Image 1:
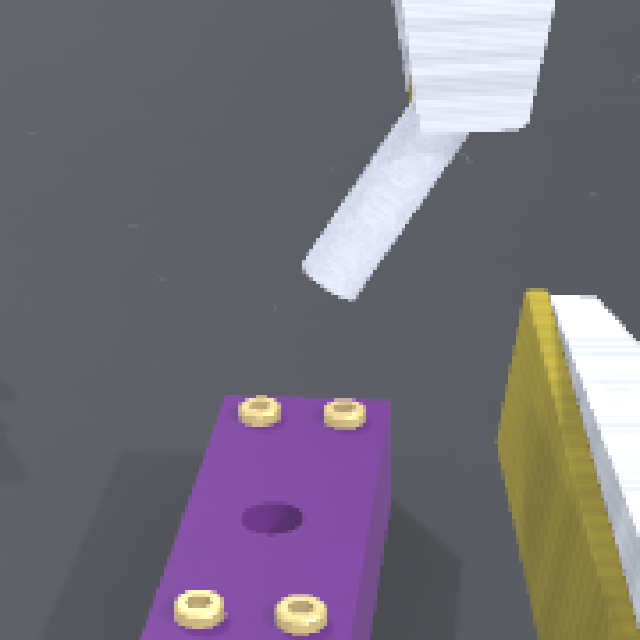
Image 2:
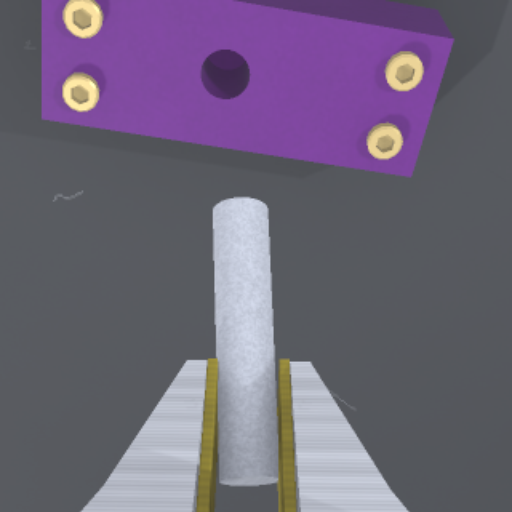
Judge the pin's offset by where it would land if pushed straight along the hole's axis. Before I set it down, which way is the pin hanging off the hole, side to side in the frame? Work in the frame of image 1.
Right
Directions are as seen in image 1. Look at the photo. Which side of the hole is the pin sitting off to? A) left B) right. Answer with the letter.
B
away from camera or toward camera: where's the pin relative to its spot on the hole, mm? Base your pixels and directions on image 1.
away from camera, 2.6 mm
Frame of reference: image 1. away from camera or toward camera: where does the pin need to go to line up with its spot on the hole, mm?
toward camera, 2.6 mm
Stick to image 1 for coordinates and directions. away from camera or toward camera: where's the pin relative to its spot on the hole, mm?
away from camera, 2.6 mm
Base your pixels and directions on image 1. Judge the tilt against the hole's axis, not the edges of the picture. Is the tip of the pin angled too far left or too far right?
Too far left
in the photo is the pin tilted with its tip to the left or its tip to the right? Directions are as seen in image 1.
left
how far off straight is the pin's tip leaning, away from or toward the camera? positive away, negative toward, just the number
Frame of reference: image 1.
-4°
